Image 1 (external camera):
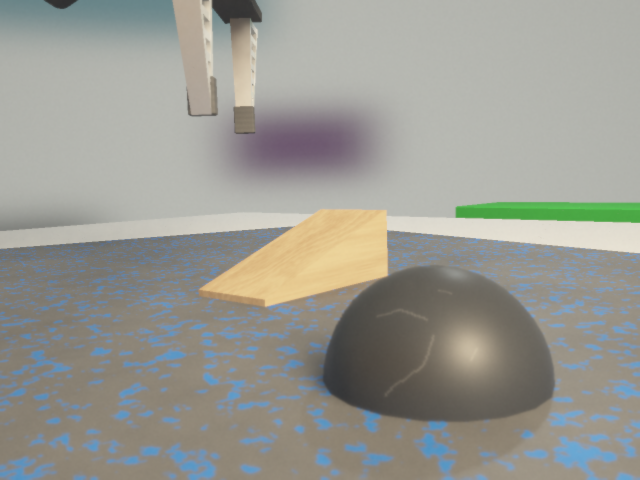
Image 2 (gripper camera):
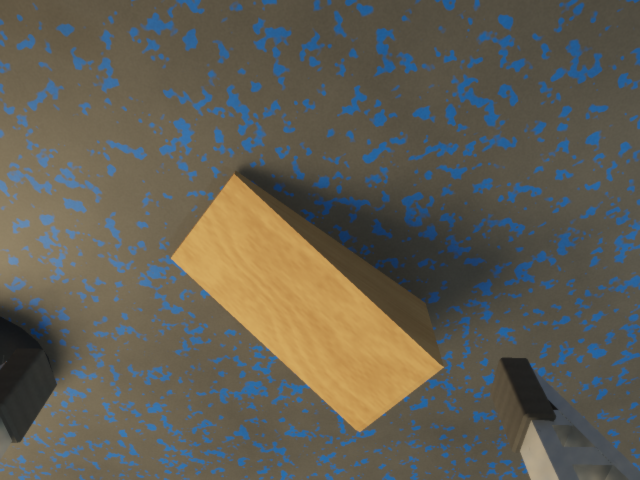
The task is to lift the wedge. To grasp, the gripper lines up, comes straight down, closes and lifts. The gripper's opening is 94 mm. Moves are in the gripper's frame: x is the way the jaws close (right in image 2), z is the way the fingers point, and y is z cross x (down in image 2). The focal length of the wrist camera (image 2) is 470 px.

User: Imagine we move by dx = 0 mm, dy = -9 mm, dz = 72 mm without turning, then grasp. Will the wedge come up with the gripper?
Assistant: No.

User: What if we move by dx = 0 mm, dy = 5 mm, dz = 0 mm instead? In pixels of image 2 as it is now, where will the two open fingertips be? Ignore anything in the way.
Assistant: (58, 384) and (488, 393)
